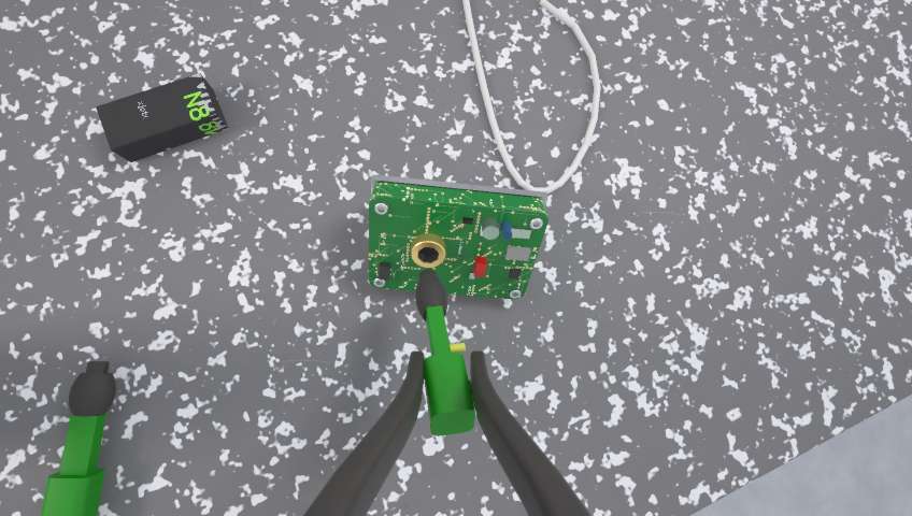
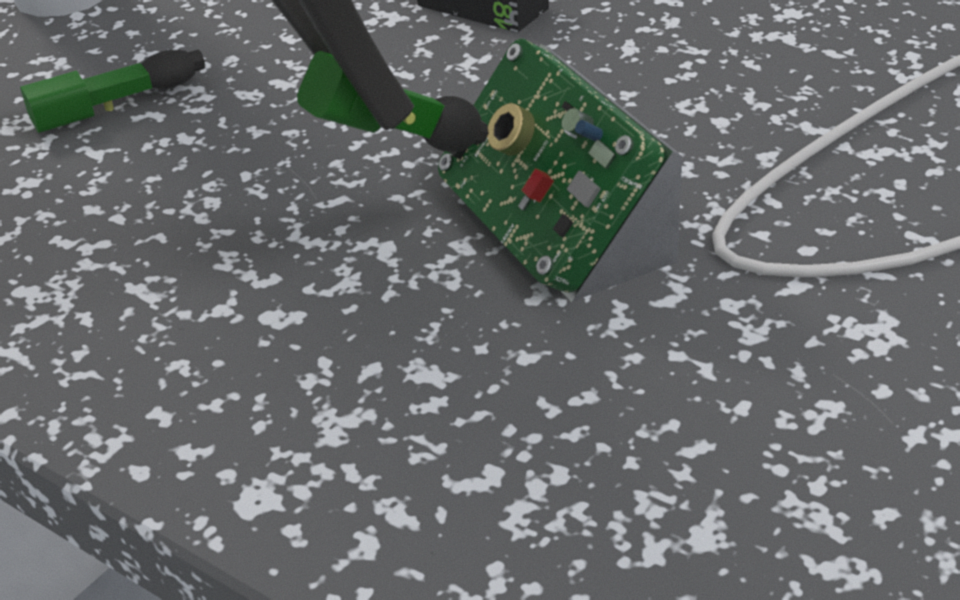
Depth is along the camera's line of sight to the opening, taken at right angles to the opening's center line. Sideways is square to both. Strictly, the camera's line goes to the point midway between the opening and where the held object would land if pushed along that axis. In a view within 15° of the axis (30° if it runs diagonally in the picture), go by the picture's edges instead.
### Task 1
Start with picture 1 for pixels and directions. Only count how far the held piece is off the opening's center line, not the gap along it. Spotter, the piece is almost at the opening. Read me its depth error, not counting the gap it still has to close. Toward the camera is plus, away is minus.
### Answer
-5.2 mm
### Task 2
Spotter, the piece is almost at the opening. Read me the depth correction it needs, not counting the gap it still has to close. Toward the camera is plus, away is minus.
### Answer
+5.2 mm
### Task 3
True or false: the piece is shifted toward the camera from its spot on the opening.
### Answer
False
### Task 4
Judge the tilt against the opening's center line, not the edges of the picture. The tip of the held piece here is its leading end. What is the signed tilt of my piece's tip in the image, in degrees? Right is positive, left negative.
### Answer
-9°
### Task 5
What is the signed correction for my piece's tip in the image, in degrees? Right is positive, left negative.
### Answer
9°
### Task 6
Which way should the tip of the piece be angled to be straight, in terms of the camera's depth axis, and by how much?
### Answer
Away from the camera, 4°
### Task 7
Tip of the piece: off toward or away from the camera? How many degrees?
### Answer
Toward, 4°
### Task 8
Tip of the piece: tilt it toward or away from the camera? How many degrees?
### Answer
Away, 4°
